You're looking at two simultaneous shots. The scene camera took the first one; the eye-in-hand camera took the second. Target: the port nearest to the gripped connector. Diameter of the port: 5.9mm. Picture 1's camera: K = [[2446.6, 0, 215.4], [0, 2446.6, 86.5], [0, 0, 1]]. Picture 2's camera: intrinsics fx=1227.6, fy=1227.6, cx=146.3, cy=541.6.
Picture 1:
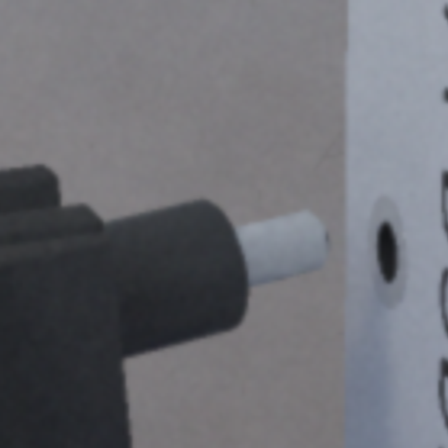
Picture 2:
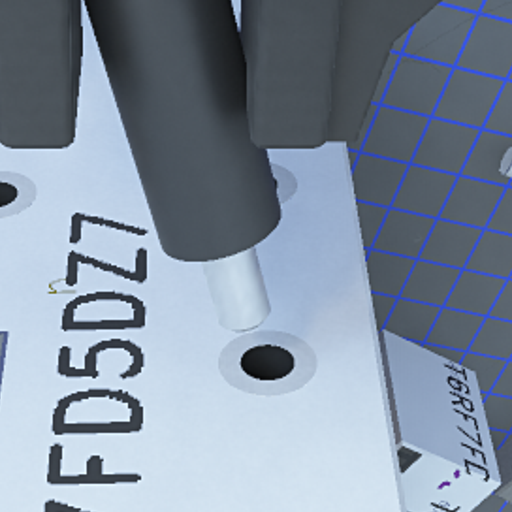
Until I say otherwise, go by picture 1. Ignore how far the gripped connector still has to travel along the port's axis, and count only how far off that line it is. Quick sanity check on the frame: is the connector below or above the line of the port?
Above

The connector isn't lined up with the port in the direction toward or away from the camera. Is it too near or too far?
Too near

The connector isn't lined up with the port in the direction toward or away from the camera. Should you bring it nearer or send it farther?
Farther

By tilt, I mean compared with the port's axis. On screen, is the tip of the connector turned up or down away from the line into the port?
up

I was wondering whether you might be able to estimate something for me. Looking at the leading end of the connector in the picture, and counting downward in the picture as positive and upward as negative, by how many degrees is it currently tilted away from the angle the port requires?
-9°

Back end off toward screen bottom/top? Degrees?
Toward screen bottom, 9°

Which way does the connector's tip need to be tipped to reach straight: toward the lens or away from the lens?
Toward the lens, by 12°.

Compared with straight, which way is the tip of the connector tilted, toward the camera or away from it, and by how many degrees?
Away from the camera, 12°

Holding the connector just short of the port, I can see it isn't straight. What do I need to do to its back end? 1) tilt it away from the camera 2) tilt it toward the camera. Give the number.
1
